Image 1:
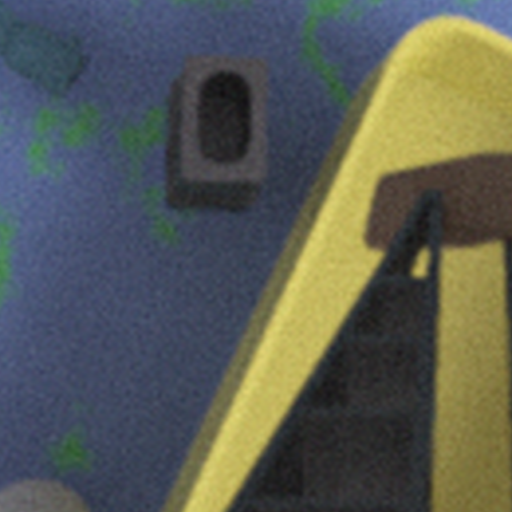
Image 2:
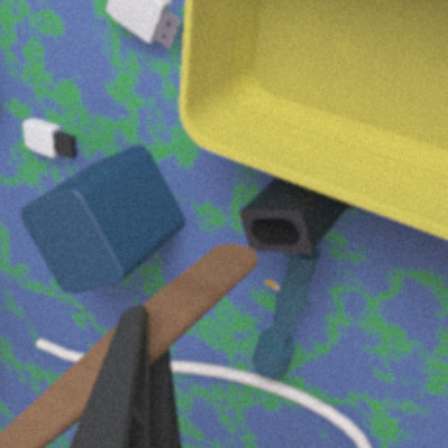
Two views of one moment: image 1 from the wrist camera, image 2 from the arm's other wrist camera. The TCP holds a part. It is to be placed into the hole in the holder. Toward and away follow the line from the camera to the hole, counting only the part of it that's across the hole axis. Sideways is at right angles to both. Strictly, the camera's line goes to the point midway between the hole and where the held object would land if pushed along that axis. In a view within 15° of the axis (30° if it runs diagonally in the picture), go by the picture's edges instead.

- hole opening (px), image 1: (224, 117)
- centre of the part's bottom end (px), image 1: (376, 212)
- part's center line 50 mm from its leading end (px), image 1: (478, 199)
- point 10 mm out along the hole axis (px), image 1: (228, 110)
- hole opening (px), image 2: (274, 231)
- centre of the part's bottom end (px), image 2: (242, 250)
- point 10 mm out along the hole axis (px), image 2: (261, 245)
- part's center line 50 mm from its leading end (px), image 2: (130, 346)
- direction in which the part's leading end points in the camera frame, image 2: [0.53, -0.26, 0.80]
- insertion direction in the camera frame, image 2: [0.54, -0.37, 0.75]
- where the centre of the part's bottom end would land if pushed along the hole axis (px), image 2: (318, 171)
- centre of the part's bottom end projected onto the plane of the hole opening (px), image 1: (333, 233)
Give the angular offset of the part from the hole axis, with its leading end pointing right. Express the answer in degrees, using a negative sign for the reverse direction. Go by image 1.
-6
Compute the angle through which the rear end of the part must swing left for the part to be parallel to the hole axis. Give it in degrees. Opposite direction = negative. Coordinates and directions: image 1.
6
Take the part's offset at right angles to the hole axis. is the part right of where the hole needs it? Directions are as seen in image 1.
yes
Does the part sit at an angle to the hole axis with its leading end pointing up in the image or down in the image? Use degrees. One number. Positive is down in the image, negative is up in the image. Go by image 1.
-3
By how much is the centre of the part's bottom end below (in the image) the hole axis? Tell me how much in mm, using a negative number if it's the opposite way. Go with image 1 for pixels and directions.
23
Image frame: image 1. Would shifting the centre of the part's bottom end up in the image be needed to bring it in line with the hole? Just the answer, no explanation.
yes
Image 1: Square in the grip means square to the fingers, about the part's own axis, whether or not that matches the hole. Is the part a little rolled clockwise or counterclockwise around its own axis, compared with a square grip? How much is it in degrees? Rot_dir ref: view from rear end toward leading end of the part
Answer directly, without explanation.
clockwise, 14°
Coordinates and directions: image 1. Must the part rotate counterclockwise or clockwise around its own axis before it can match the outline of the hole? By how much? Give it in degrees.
counterclockwise, 13°
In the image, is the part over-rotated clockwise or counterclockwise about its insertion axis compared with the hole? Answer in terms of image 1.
clockwise
